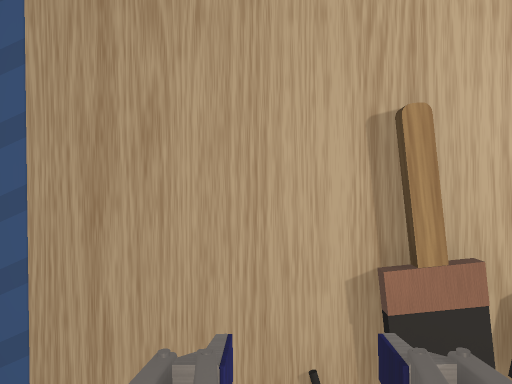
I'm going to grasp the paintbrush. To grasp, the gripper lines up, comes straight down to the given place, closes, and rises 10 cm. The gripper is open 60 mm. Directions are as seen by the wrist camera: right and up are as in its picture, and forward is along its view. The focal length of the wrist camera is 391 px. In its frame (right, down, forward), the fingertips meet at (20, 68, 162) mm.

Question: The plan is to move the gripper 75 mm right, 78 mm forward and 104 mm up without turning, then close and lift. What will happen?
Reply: It's held firmly, and lifts cleanly.
